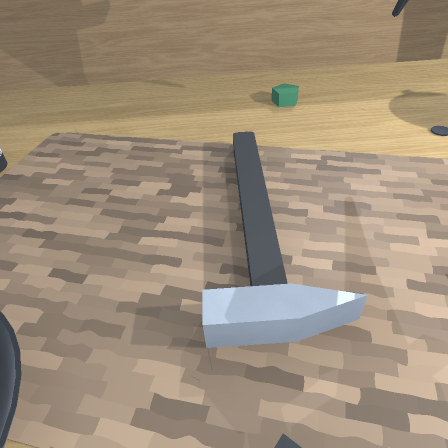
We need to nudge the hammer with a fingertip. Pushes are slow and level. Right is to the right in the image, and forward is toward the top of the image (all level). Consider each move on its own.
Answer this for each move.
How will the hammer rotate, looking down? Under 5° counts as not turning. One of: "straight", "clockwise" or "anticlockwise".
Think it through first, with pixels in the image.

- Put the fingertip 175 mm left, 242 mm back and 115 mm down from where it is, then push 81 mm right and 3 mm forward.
Center of mass: (265, 295)
Path: (229, 283) to (338, 275)
Looking along the push, its line passes 13 mm left of the center of mass.
Pushing on the left turns it clockwise.
Answer: clockwise

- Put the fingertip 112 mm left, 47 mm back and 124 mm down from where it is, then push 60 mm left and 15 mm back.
Center of mass: (265, 295)
Path: (282, 152) to (230, 161)
Looking along the push, its line passes 193 mm right of the center of mass.
Pushing on the right turns it counterclockwise.
Answer: anticlockwise

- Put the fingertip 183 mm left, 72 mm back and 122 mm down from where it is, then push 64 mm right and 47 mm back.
Center of mass: (265, 295)
Path: (220, 165) to (284, 188)
Looking along the push, its line passes 127 mm left of the center of mass.
Pushing on the left turns it clockwise.
Answer: clockwise

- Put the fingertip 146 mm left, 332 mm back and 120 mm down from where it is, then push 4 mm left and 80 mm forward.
Center of mass: (265, 295)
Path: (282, 412) to (264, 296)
Looking along the push, its line passes 1 mm left of the center of mass.
That leaves almost no lever to turn it.
Answer: straight

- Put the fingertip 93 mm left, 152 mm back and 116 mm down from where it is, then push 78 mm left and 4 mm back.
Center of mass: (265, 295)
Path: (317, 202) to (232, 208)
Looking along the push, its line passes 100 mm right of the center of mass.
Pushing on the right turns it counterclockwise.
Answer: anticlockwise

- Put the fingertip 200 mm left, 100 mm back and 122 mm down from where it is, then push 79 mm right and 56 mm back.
Center of mass: (265, 295)
Path: (204, 180) to (287, 212)
Looking along the push, its line passes 96 mm left of the center of mass.
Pushing on the left turns it clockwise.
Answer: clockwise
